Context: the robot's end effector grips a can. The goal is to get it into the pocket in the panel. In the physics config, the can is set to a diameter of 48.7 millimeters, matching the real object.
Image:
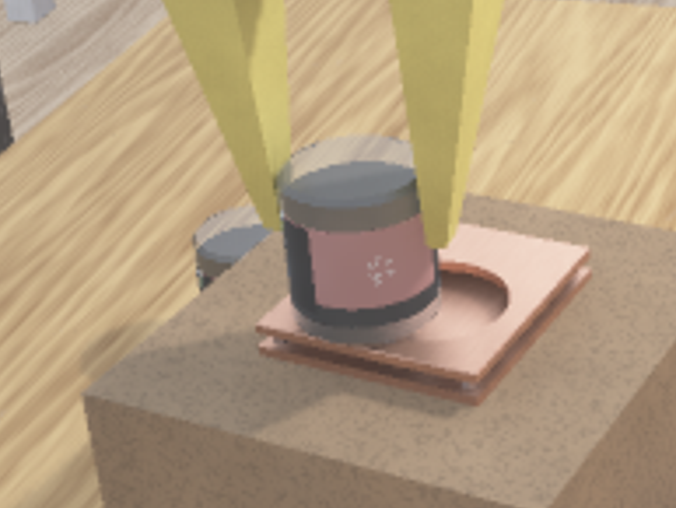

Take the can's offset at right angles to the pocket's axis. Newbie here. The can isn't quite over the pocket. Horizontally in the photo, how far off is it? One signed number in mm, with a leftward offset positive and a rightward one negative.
+21 mm

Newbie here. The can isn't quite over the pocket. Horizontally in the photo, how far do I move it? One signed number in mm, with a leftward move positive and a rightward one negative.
-21 mm
